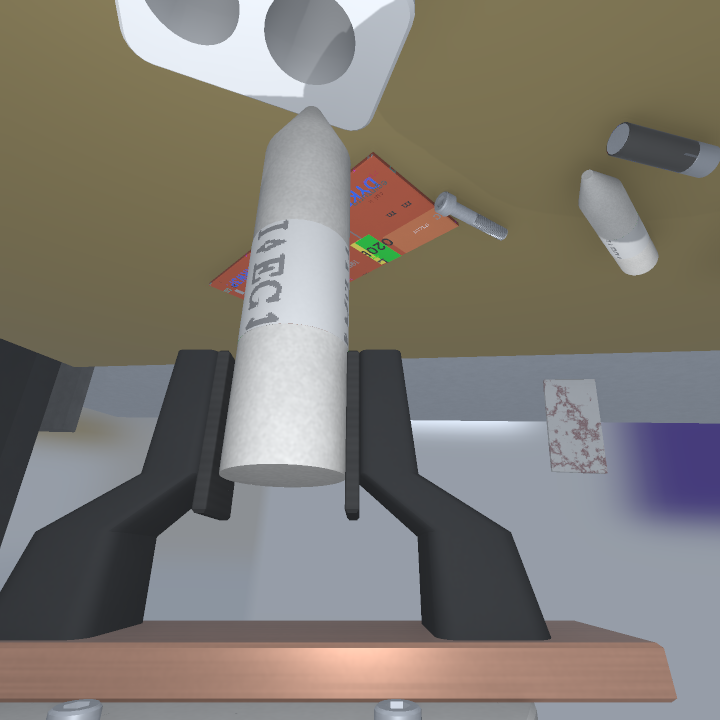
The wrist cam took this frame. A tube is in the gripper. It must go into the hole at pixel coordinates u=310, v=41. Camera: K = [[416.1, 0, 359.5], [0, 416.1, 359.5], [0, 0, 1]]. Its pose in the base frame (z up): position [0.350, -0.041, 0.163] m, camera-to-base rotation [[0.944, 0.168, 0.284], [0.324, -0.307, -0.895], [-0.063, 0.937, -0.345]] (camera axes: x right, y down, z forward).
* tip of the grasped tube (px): (312, 115)
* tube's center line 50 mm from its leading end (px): (300, 260)
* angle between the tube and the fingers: 0 deg
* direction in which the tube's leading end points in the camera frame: [0.00, -0.90, 0.44]
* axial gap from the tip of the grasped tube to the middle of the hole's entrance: 11 mm
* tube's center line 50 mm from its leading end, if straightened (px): (290, 273)
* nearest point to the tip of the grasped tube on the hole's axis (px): (305, 70)
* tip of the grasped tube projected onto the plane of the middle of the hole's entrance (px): (316, 88)

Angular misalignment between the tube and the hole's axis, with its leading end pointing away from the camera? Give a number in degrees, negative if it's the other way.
7

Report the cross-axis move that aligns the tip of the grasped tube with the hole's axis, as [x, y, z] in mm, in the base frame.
[-4.3, 11.7, 0.0]

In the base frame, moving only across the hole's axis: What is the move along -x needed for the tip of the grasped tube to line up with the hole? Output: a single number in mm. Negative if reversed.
4

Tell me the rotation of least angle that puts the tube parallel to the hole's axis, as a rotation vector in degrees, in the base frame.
[7, -1, 0]

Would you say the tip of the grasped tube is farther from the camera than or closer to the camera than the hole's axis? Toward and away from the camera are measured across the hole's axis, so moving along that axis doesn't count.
farther

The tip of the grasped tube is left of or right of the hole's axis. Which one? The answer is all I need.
right

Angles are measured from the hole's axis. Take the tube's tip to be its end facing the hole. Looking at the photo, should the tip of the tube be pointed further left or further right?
It should be pointed further right.

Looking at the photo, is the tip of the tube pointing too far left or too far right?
It's pointing too far left.

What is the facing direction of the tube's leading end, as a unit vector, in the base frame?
[-0.03, -0.12, -0.99]
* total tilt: 7 deg
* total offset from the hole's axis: 12 mm
